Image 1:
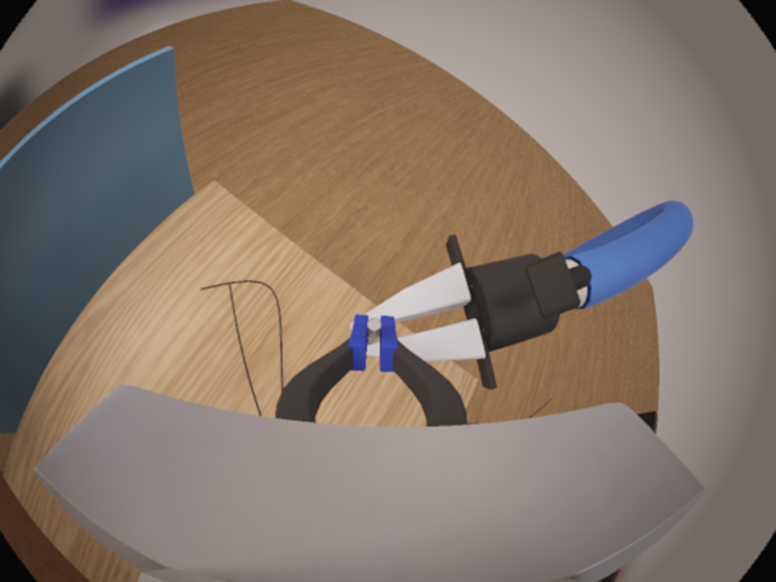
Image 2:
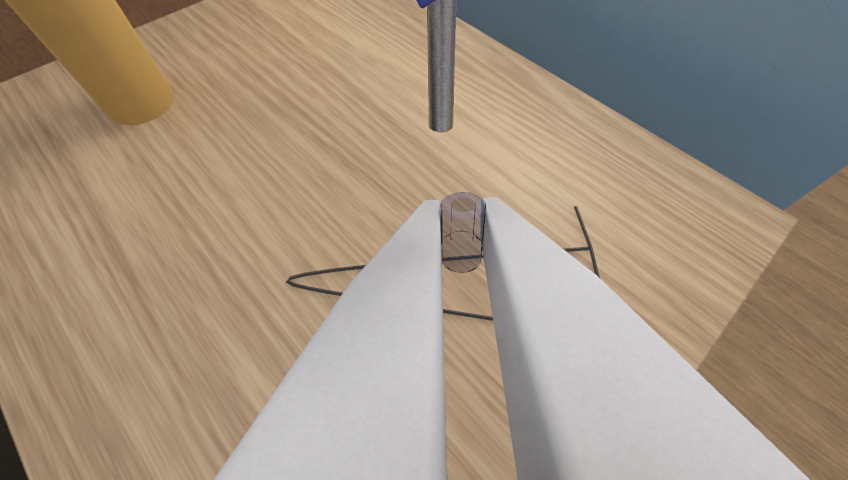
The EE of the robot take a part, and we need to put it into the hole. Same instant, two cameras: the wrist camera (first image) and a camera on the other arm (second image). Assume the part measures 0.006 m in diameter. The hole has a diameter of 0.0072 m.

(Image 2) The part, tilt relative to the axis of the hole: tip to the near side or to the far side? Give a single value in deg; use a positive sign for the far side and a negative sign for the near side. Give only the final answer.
-1.8

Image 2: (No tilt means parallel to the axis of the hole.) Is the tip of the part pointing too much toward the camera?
Yes

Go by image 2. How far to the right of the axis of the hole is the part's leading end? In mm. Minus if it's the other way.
-6.4

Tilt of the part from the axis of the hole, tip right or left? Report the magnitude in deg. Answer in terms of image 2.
left, 0.4 deg

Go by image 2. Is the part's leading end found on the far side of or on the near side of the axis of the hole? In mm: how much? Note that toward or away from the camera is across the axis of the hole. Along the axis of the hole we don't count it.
near side, 3.5 mm

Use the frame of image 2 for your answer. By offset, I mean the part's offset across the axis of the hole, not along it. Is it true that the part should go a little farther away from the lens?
Yes
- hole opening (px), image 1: [366, 335]
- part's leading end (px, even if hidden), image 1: [373, 339]
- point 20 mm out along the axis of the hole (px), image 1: [366, 331]
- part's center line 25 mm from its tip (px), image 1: [373, 334]
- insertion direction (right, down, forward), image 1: [-0.08, 0.27, 0.96]
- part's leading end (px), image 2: [440, 127]
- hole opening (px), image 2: [463, 204]
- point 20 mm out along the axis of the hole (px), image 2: [466, 142]
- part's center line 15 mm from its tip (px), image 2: [441, 63]
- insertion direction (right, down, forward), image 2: [0.03, 0.75, 0.66]
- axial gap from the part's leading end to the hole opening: 25.7 mm
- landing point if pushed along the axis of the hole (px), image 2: [441, 211]
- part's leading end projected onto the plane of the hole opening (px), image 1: [372, 343]
